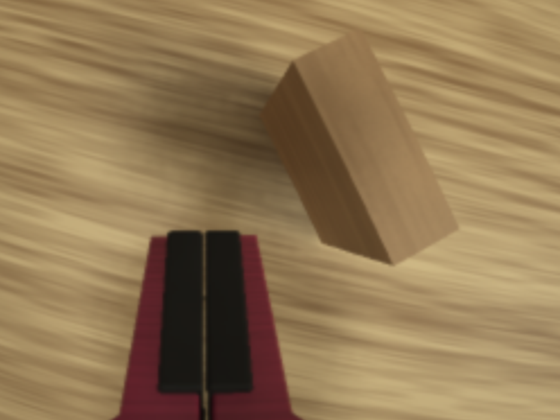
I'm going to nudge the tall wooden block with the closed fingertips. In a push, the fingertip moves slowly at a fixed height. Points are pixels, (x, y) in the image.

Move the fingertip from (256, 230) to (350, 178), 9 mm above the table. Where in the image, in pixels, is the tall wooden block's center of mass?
(338, 159)

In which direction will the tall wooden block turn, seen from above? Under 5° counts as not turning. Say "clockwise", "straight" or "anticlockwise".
anticlockwise
